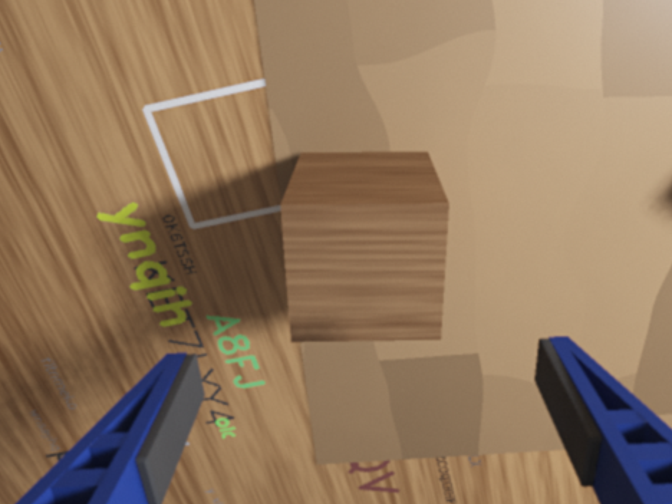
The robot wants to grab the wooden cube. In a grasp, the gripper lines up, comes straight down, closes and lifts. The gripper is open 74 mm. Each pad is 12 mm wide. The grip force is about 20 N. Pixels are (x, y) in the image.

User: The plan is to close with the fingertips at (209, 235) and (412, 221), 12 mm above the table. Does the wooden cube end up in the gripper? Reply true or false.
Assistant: false
